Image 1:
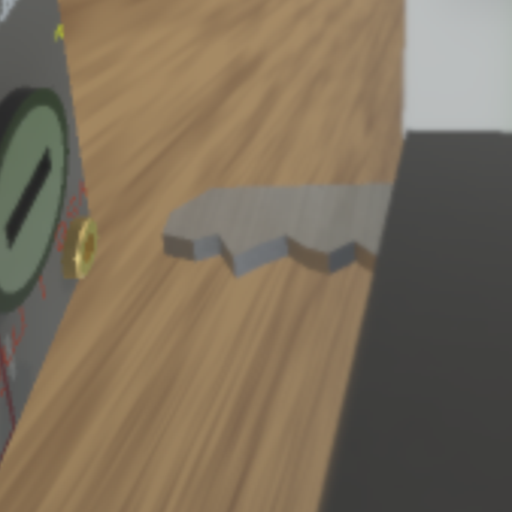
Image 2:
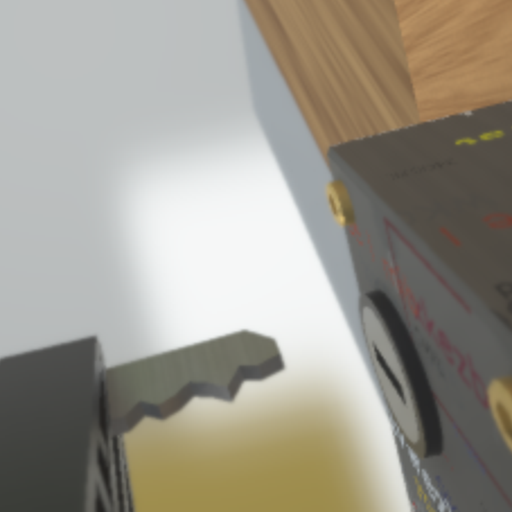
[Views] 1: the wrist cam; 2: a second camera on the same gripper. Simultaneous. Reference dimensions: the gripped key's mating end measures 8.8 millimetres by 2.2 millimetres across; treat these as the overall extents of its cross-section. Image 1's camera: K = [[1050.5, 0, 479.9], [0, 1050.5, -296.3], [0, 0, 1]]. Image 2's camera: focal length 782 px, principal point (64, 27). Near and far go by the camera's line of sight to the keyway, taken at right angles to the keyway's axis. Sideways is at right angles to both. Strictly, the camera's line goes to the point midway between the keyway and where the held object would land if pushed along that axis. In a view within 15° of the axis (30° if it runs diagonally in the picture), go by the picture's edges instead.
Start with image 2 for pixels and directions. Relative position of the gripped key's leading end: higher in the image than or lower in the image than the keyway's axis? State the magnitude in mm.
Higher, 5 mm
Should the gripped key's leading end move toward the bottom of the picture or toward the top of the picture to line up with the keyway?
Down
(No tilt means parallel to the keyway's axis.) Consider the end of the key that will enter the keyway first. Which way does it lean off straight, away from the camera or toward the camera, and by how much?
Toward the camera, 2°
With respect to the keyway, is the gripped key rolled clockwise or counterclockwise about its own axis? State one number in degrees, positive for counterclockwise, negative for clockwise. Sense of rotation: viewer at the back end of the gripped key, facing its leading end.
-6
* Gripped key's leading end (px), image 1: (167, 233)
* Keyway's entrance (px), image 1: (29, 195)
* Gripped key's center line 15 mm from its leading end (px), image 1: (334, 229)
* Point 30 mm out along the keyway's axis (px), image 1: (372, 201)
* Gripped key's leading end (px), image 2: (280, 353)
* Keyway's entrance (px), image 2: (389, 372)
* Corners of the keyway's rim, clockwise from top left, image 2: (372, 339), (402, 386), (407, 408), (377, 359)
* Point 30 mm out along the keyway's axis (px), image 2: (138, 429)
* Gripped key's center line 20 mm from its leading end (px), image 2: (117, 399)
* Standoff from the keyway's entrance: 11 mm
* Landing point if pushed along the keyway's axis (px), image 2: (377, 330)
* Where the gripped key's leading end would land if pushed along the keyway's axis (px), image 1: (40, 231)
